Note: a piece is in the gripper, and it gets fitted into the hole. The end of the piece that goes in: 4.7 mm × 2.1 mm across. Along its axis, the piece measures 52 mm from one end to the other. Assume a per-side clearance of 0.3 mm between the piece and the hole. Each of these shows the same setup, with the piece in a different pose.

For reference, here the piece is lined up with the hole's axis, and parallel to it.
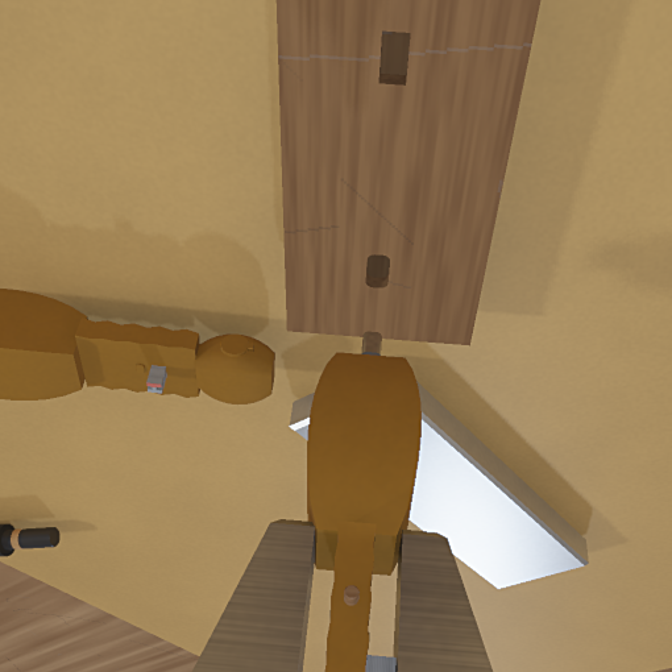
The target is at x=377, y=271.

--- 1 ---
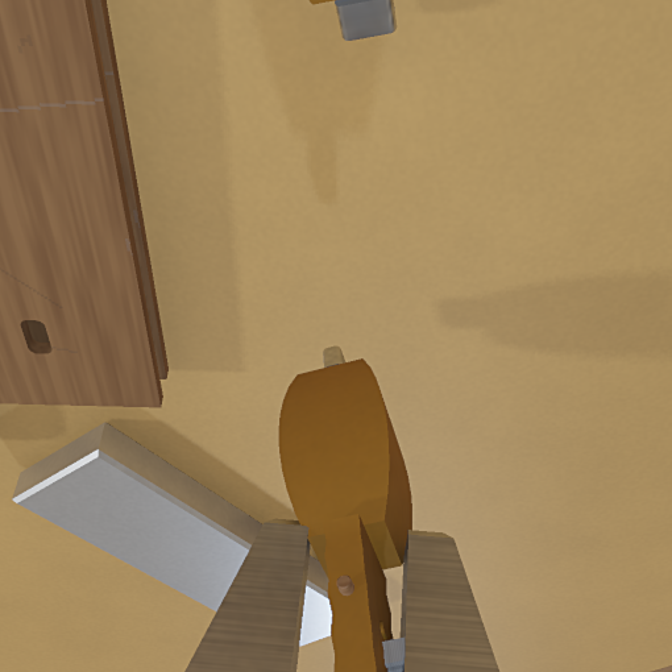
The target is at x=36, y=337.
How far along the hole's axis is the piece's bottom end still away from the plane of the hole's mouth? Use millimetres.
2.1 mm

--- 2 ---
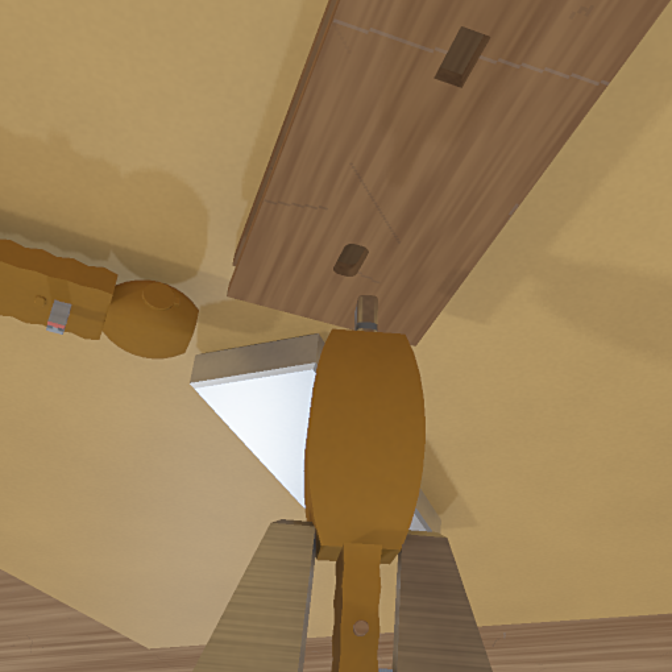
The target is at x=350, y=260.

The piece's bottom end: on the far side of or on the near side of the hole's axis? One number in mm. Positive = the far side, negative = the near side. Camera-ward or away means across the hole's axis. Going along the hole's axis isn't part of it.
-1.0

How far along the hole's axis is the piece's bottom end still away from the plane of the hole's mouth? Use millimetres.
6.8 mm

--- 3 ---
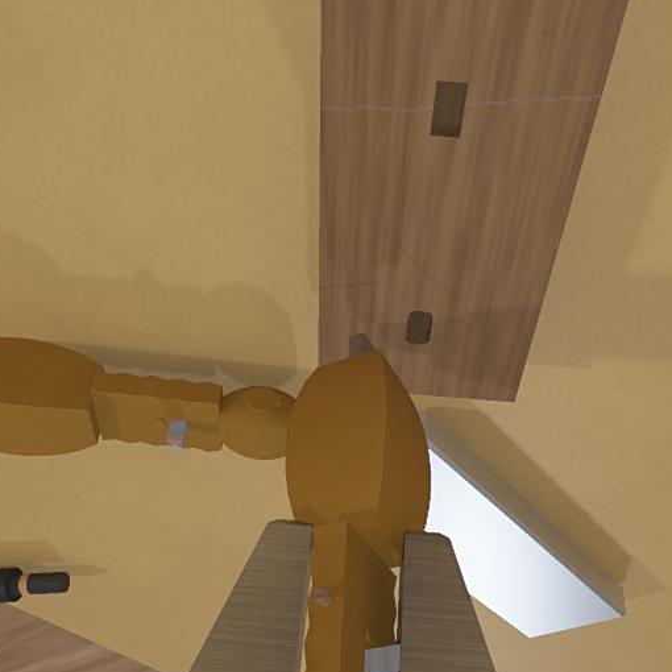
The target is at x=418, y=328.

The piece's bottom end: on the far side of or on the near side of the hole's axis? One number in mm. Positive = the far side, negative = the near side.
1.5

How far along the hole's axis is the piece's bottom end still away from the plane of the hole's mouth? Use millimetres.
2.0 mm

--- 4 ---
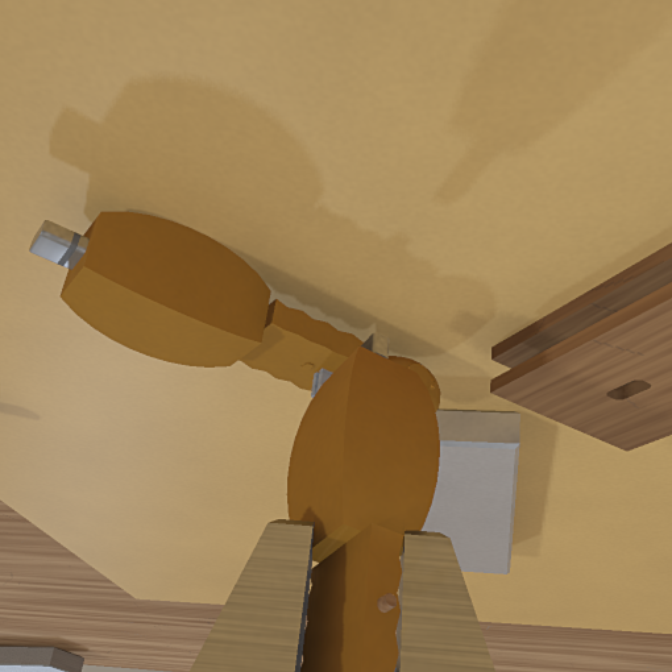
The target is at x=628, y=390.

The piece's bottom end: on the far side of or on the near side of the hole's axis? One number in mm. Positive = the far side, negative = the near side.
-12.2

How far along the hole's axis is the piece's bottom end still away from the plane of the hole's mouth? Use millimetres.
2.0 mm

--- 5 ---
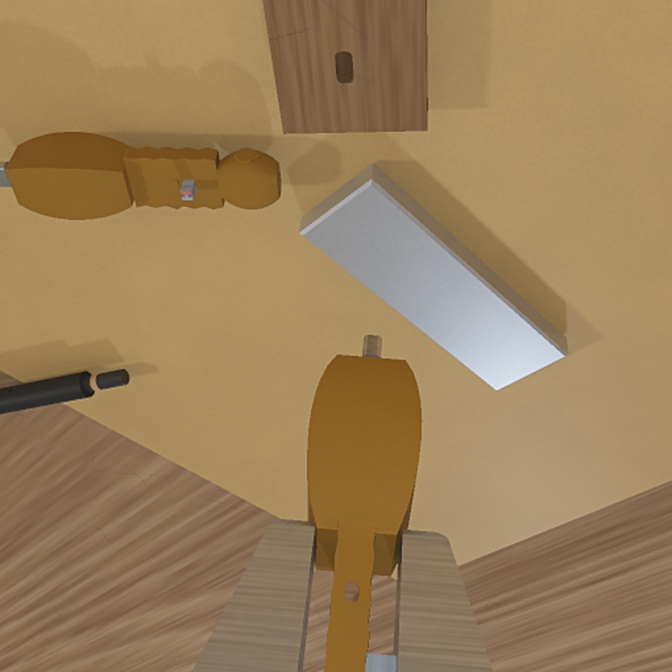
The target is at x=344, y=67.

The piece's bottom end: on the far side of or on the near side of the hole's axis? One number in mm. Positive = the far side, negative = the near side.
-0.8

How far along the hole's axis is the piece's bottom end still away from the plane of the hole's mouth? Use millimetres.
58.2 mm

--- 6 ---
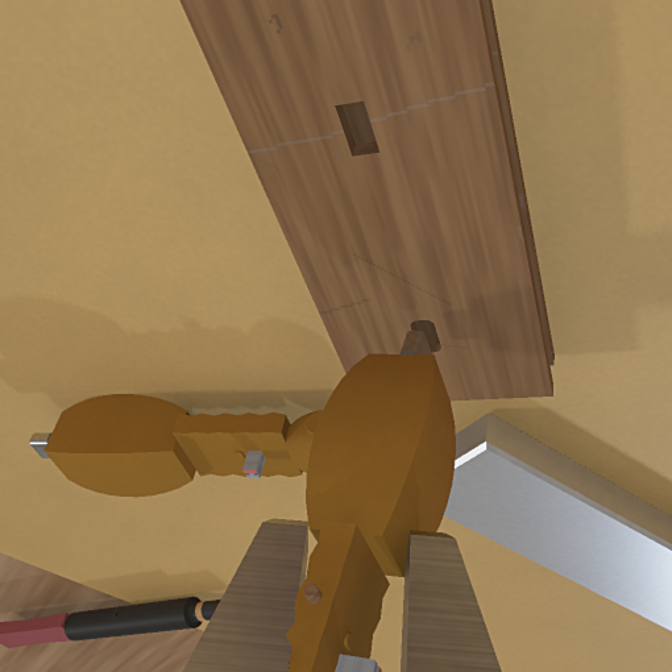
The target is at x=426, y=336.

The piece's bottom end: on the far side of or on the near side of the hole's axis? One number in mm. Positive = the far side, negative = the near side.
-1.5

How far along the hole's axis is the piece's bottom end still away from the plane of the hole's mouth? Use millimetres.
2.6 mm

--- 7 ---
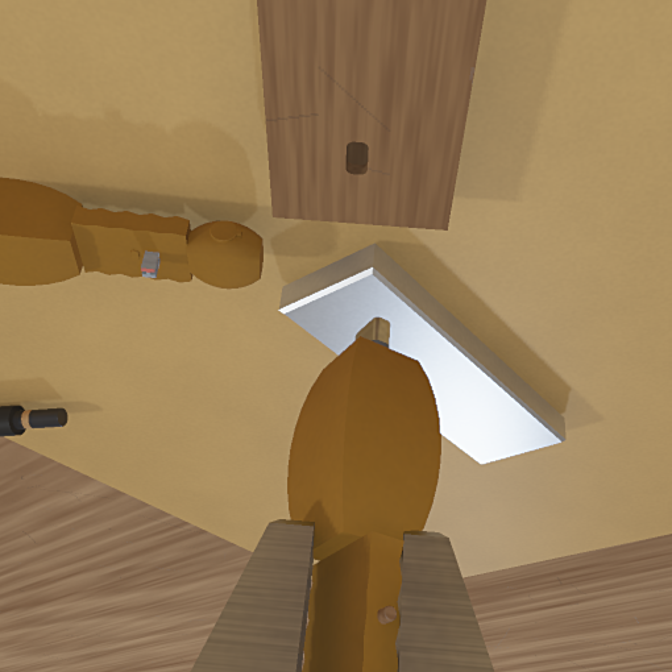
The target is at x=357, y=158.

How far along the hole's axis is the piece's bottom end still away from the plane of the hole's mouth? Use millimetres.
26.0 mm
